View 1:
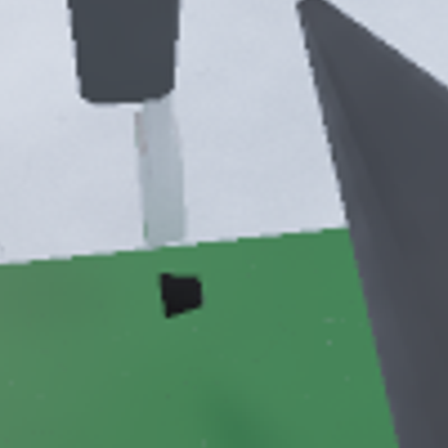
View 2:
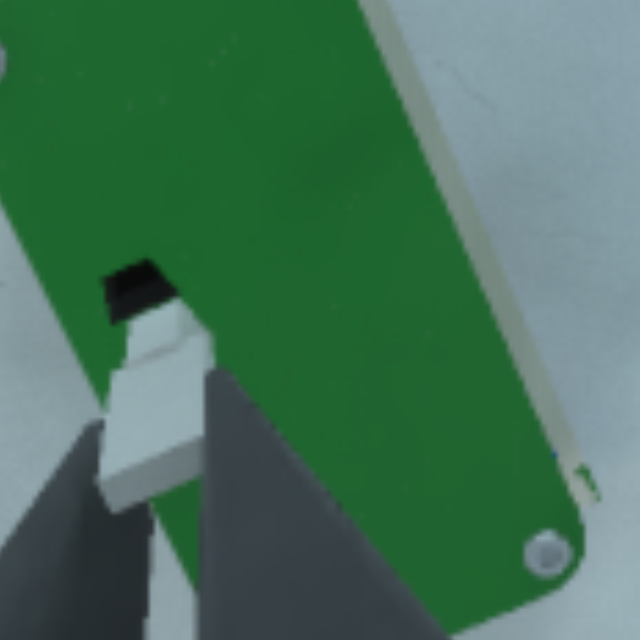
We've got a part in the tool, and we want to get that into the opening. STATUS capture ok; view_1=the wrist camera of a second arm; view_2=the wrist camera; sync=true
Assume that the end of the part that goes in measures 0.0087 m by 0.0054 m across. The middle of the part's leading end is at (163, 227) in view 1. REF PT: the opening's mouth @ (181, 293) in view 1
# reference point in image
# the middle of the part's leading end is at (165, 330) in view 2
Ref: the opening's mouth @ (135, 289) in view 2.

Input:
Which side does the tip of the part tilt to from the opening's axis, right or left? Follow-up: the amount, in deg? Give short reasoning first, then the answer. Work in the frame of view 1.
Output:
Tip at (163, 227)
20 mm back along its center line: (156, 110)
If it were straight, that would be at (156, 110)
The difference has a component of 0.0 px left
At about 7.98 px/mm, that's 0.0 / 7.98 = 0.0 mm
Its back end leans asin(0.0 / 20) = 0° that way
So: 0 deg

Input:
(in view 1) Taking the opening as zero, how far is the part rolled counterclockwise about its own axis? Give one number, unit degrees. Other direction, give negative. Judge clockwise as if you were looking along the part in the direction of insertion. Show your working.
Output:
Across its tip, its midline runs from (142, 229) to (183, 225)
Matched to the opening, that would run from (142, 229) to (183, 225)
So it's rolled about 0°
So: 0

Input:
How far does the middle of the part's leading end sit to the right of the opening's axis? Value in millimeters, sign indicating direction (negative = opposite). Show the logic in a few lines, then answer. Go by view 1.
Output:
Tip at (163, 227), opening at (181, 293)
Gap along the axis ≈ 15.5 mm
Pushed straight in, it lands at (168, 310)
Its miss has a component of 14.7 px left
Scale that way ≈ 7.32 px/mm
Offset = 14.7 / 7.32 = 2.0 mm
So: -2.0

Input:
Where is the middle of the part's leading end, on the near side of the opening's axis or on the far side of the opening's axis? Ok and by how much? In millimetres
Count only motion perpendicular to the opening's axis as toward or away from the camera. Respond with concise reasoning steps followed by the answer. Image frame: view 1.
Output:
View 1: tip at (163, 227), opening at (181, 293)
View 2: tip at (165, 330), opening at (135, 289)
Let g be the gap along the axis, d the offset away from view 1's camera, and s the offset to the right in view 1
s ≈ -2.0 mm
In view 1 it looks 8.8 mm out along the axis: 0.71 g + 0.7 d = 8.8
In view 2 it looks 3.7 mm across the axis (right is positive): -0.89 d - 0.46 s = 3.7
Solving: g = 15.5 mm, d = -3.1 mm
So: near side, 3.1 mm
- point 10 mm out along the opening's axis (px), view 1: (179, 240)
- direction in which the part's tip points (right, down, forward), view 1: [0.04, 0.79, 0.62]
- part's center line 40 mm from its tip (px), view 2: (159, 450)
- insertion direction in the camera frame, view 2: [-0.02, -0.27, 0.96]
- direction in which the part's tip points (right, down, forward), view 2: [-0.02, -0.27, 0.96]
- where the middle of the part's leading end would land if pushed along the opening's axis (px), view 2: (167, 295)
